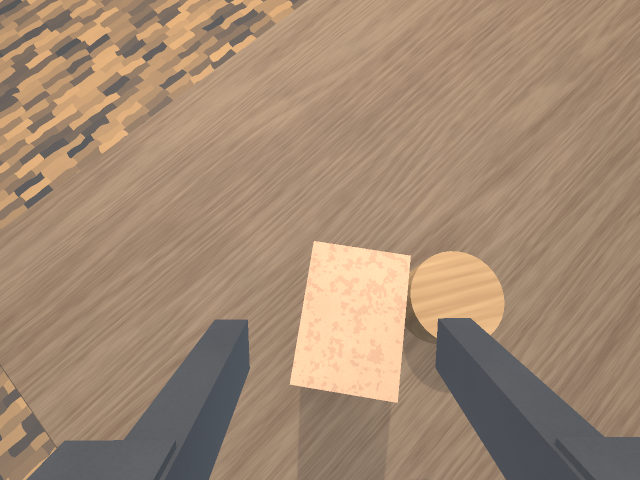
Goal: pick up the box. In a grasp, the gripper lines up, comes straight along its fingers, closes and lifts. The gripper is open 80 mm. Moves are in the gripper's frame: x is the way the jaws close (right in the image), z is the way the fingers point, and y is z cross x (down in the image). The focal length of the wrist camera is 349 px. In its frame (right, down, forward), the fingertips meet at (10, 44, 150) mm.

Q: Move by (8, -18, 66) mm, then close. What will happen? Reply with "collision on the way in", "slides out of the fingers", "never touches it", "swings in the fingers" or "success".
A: success

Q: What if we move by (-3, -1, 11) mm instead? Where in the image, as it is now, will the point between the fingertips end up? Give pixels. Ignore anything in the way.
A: (335, 330)

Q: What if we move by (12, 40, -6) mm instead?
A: (370, 436)
